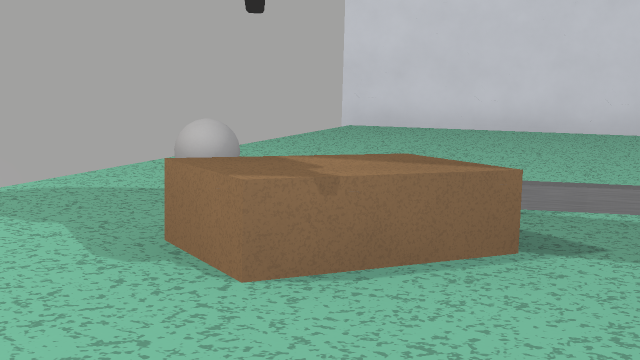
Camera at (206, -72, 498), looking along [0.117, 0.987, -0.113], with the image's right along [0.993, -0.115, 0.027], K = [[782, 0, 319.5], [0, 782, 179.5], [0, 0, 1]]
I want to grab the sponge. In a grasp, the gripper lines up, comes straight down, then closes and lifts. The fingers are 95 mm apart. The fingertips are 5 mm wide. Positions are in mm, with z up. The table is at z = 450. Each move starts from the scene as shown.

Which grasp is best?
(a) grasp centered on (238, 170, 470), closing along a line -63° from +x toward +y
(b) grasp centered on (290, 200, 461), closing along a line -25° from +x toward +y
(a)

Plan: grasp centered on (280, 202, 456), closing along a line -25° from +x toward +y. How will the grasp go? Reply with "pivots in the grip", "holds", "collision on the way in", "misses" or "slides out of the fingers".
slides out of the fingers

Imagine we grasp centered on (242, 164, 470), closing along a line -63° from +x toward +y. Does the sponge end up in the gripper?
Yes

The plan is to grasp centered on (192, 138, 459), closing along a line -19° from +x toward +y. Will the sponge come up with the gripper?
No.

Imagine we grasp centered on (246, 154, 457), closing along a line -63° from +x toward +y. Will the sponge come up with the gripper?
Yes

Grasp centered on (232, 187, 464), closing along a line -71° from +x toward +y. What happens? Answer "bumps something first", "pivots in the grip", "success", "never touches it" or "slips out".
bumps something first

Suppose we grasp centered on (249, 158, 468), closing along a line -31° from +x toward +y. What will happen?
A finger hits the sponge on the way in.

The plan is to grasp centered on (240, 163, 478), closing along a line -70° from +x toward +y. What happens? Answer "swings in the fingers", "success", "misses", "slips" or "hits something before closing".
misses

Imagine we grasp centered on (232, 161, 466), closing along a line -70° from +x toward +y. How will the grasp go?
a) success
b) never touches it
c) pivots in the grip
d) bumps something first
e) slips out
a

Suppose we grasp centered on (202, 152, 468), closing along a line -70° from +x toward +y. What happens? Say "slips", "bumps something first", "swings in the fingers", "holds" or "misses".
holds

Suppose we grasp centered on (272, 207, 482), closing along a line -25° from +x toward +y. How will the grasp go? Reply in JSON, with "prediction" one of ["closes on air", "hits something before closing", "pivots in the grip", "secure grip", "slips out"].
{"prediction": "closes on air"}

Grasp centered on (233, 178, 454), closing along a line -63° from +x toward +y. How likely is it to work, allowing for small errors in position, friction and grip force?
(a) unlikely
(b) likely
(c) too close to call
b
